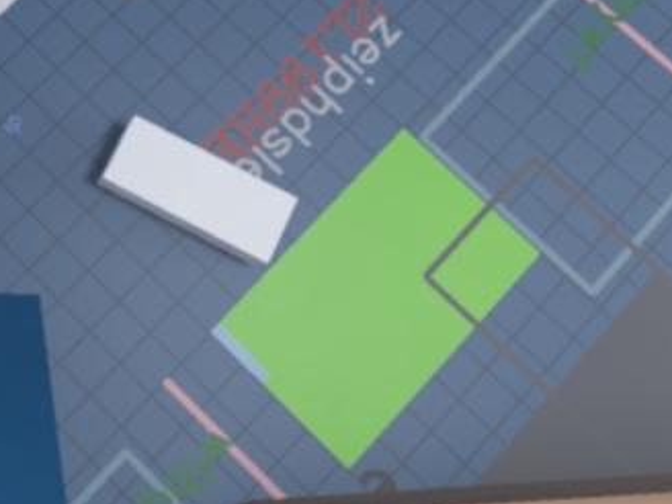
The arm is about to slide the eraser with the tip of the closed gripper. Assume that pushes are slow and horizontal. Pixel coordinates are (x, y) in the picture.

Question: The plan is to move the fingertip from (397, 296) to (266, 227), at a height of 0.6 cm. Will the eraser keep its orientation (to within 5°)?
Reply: Yes.

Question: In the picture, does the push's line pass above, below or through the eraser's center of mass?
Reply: Through it

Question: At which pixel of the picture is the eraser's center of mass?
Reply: (194, 190)

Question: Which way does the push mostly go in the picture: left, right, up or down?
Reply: left
